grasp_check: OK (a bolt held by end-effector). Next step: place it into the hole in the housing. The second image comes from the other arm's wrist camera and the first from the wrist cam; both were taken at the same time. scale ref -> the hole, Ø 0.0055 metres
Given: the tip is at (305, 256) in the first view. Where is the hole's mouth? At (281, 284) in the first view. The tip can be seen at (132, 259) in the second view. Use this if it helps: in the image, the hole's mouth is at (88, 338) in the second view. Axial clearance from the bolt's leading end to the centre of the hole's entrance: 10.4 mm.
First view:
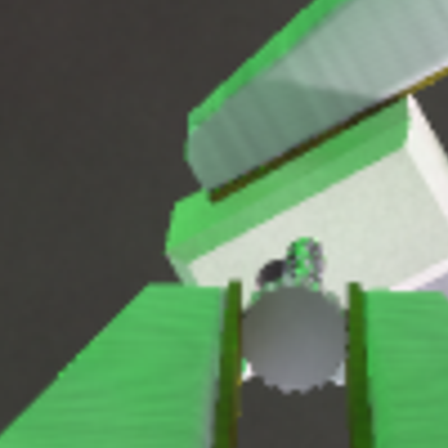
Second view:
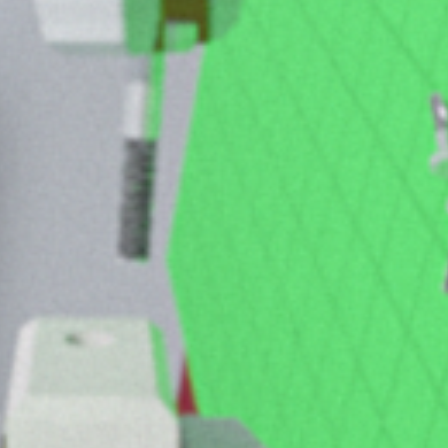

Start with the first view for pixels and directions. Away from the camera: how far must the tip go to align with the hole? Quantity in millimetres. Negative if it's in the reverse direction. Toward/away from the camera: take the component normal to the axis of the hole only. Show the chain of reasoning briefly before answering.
The first view: tip at (305, 256), hole at (281, 284)
The second view: tip at (132, 259), hole at (88, 338)
Let g be the gap along the axis, d the offset away from the first view's camera, and s the offset to the right in the first view
s ≈ 2.4 mm
In the first view it looks -2.8 mm out along the axis: 0.34 g + 0.94 d - 0.02 s = -2.8
In the second view it looks 8.3 mm out along the axis: 0.95 g + 0.15 d - 0.26 s = 8.3
Solving: g = 10.5 mm, d = -6.7 mm
Answer: 6.7
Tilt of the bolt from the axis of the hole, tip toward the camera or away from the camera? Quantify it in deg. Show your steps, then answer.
If it were straight, the bolt would be seen about 19° from end-on
It's seen about 16° from end-on
Its tail end leans 19 - 16 = 3° toward the camera, so its tip points away from the camera
Answer: away, 3°
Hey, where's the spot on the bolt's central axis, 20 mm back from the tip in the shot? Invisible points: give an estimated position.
(296, 320)
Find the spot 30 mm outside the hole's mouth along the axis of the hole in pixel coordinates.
(277, 400)
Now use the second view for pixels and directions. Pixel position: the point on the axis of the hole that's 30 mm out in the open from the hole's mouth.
(89, 66)
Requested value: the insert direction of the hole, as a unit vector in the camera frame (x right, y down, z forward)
[0.00, 0.99, 0.16]
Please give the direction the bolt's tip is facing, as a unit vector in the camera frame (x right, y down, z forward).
[-0.06, 0.99, 0.15]
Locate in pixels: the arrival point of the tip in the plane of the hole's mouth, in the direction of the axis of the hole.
(131, 354)
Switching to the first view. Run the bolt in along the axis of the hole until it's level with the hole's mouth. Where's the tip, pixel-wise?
(305, 223)
